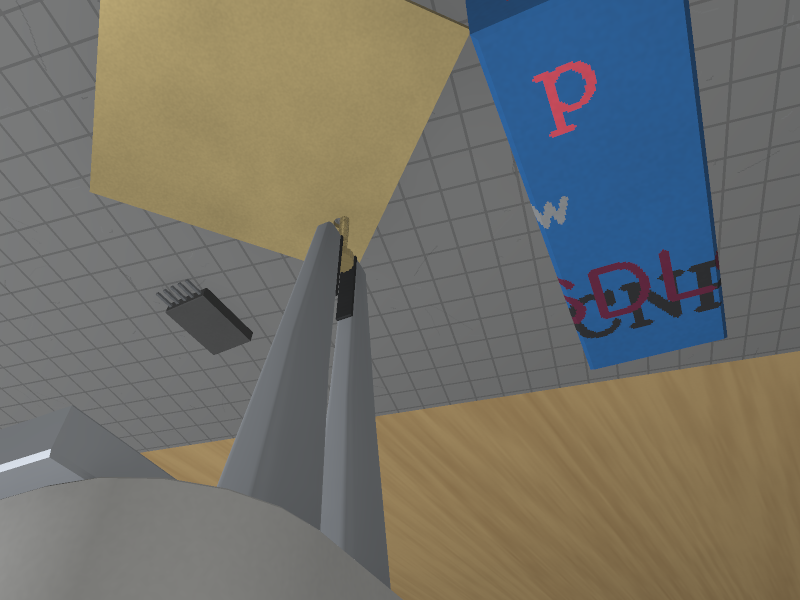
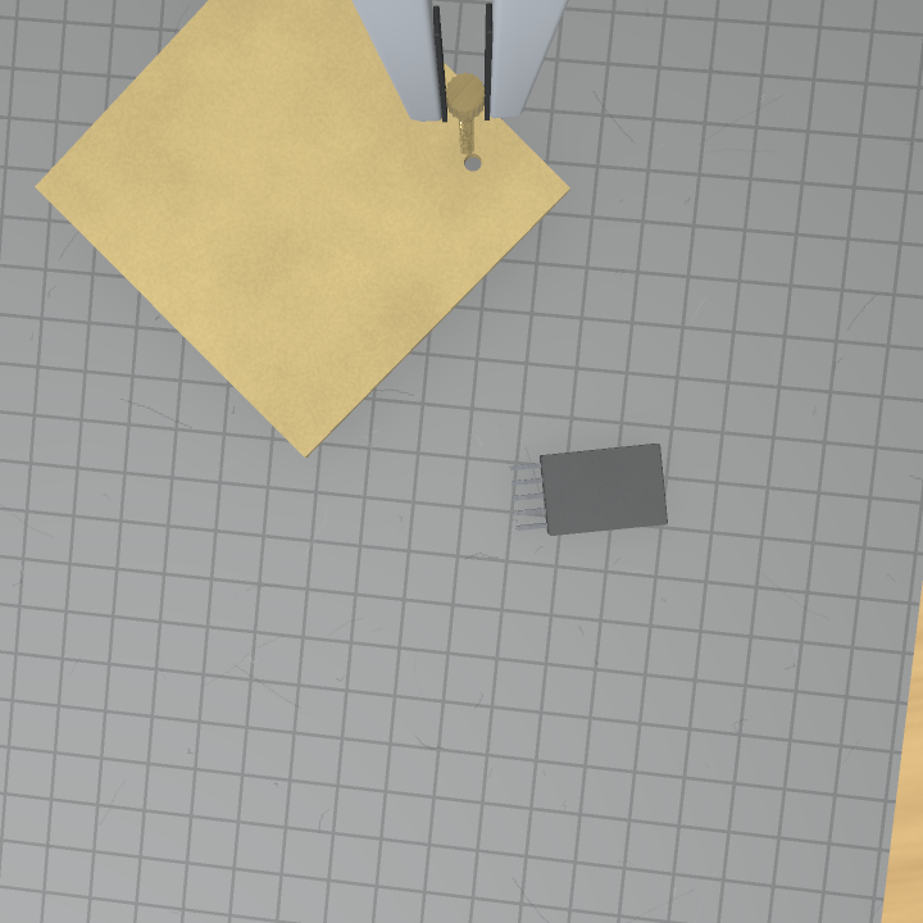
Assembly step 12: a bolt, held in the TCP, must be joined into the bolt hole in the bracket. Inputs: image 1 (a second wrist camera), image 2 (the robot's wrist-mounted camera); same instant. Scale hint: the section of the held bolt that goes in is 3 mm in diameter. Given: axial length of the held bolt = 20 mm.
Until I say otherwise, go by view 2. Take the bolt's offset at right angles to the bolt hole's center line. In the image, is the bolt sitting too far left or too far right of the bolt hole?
Left
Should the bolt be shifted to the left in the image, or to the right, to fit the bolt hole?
It should be shifted to the right.
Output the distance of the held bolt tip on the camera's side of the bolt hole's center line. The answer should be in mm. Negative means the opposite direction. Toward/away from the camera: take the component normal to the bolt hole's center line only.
-2.4
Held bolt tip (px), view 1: (344, 219)
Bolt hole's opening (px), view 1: (339, 223)
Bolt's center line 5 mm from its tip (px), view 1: (343, 230)
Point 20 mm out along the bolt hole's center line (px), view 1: (332, 266)
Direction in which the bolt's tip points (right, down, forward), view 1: [0.00, -0.69, 0.72]
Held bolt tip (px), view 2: (467, 148)
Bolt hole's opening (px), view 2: (472, 162)
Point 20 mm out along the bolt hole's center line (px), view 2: (470, 111)
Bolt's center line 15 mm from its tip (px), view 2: (465, 107)
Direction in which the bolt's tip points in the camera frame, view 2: [0.03, 0.01, 1.00]
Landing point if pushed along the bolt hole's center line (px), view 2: (467, 151)
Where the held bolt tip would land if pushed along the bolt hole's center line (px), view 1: (345, 217)
